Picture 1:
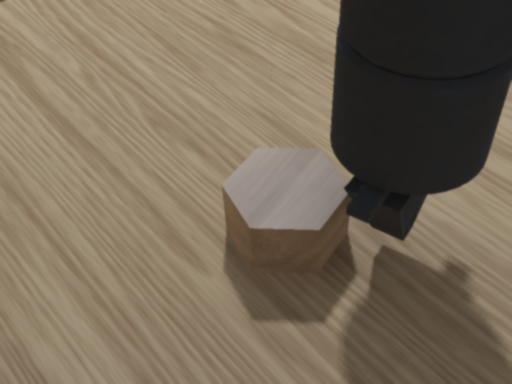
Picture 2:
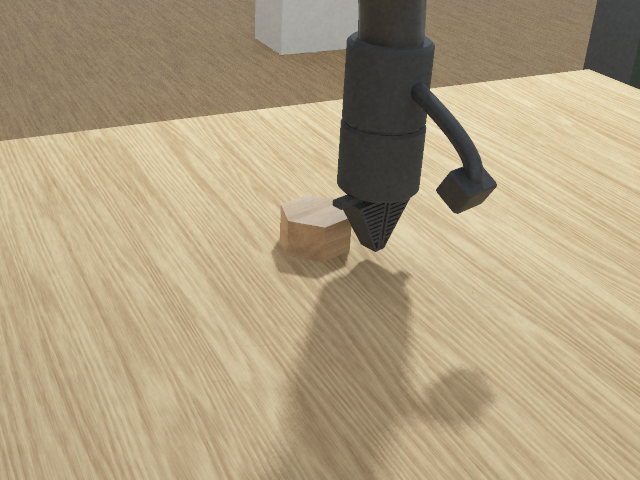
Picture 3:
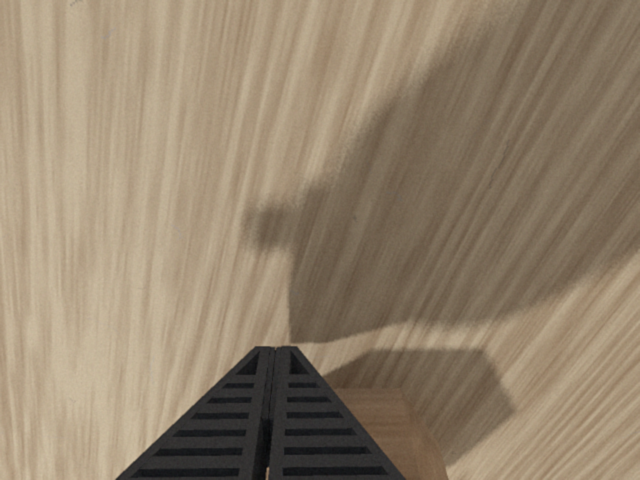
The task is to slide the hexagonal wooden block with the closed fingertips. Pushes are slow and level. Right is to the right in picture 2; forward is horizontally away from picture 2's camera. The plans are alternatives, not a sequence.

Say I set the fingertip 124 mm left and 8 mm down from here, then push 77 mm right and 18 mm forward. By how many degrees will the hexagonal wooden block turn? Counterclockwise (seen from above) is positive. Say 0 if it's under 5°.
23

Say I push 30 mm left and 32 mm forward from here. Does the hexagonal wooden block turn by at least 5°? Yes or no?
Yes

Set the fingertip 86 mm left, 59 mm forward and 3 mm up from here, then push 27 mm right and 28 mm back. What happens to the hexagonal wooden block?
It slides along with almost no turn.

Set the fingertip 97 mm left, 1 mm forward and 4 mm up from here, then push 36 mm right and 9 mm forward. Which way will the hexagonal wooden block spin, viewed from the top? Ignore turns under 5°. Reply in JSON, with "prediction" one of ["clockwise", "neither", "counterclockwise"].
{"prediction": "counterclockwise"}
